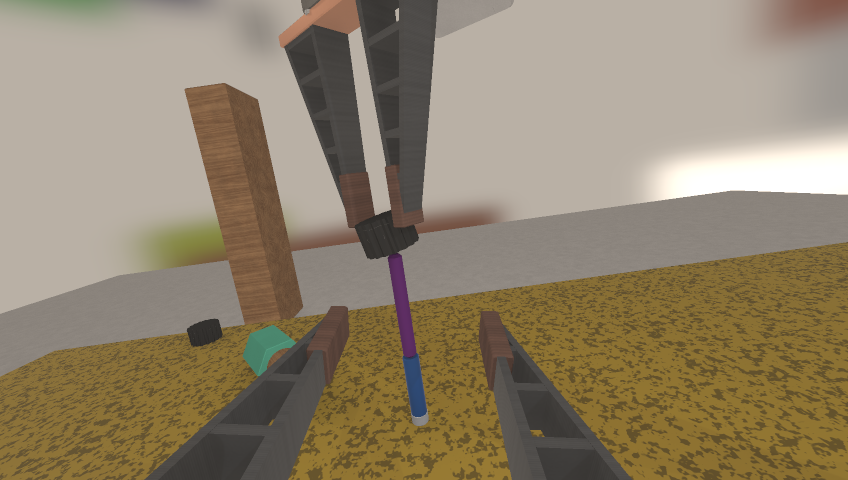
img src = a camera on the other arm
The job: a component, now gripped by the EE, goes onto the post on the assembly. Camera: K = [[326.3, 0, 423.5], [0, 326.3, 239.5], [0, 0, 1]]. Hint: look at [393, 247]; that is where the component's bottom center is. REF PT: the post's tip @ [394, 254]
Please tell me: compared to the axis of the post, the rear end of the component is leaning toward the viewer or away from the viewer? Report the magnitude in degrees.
toward, 1°

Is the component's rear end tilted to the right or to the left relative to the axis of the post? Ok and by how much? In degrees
left, 12°

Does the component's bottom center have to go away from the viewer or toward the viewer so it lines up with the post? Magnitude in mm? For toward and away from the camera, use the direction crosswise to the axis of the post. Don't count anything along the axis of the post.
Can't tell exactly from this view: probably between 2 mm toward and 9 mm away. I'd look again from closer, or from another side.

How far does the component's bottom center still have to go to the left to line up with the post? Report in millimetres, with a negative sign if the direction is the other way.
0

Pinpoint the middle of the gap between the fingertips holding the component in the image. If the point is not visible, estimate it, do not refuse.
[384, 224]

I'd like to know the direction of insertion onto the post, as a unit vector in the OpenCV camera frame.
[0.14, 0.97, 0.19]

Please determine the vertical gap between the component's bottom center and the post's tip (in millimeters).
4 mm

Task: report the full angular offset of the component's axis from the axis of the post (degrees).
12°
